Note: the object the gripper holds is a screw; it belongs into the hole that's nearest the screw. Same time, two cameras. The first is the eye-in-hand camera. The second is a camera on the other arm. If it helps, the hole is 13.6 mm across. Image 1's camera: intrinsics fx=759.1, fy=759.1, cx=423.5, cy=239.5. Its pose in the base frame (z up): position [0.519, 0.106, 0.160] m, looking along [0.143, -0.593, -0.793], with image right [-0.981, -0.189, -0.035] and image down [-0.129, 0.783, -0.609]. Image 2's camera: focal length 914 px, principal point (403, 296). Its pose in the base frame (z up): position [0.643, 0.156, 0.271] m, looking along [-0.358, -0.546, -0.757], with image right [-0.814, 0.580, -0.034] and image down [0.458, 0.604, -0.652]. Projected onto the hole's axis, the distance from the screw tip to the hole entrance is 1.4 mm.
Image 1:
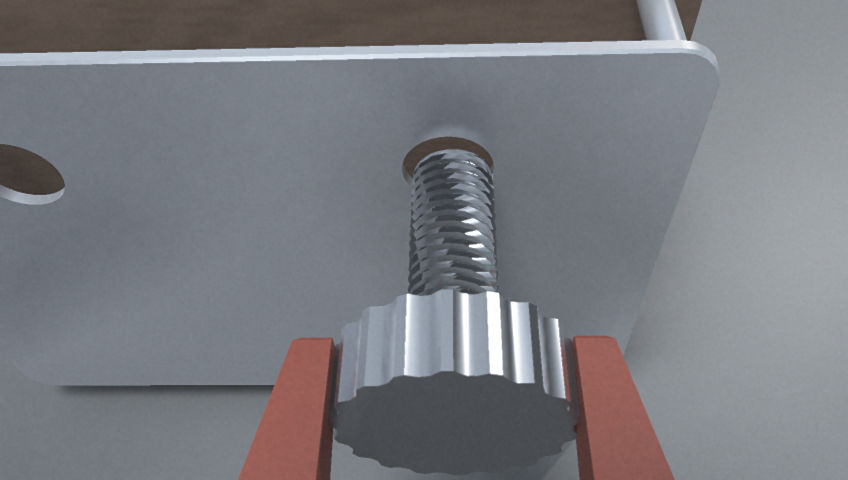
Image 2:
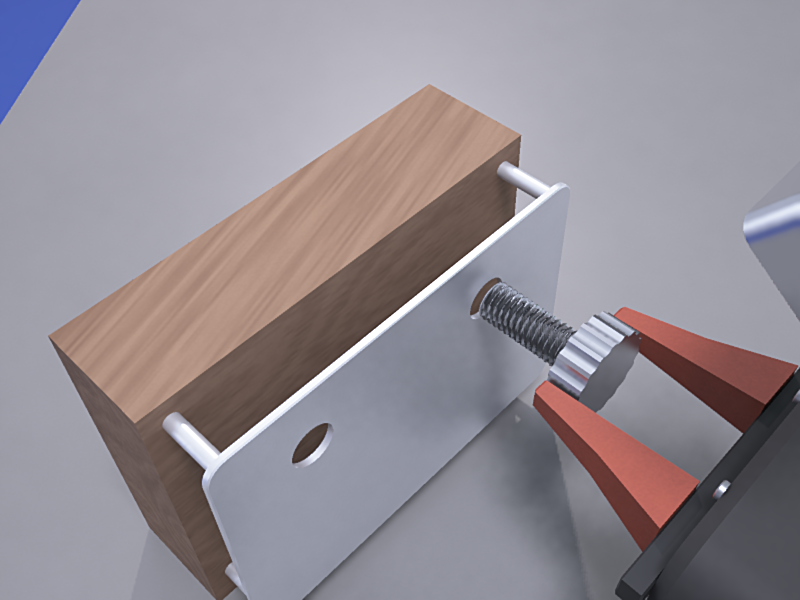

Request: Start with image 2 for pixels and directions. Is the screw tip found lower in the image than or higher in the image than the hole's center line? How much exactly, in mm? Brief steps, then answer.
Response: Tip at (491, 299), hole at (486, 298)
Gap along the axis ≈ 1.4 mm
Pushed straight in, it lands at (487, 296)
Its miss has a component of 2.5 px up in the image
Scale that way ≈ 3.6 px/mm
Offset = 2.5 / 3.6 = 0.7 mm
Final answer: Higher, 0.7 mm
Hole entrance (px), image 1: (447, 169)
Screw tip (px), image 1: (452, 175)
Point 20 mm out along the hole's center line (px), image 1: (448, 281)
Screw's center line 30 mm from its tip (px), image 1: (453, 357)
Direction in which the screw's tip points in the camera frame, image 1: [0.02, -0.79, 0.61]
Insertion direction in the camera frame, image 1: [0.01, -0.79, 0.61]
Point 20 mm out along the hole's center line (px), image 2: (542, 336)
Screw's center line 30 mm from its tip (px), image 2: (578, 358)
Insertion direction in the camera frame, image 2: [-0.71, -0.51, 0.47]
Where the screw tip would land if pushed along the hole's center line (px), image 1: (452, 168)

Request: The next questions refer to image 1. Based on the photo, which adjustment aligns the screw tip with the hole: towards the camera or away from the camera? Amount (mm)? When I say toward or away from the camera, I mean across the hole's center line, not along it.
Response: Away, 0.3 mm

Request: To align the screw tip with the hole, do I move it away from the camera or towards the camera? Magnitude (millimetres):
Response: Away, 0.3 mm
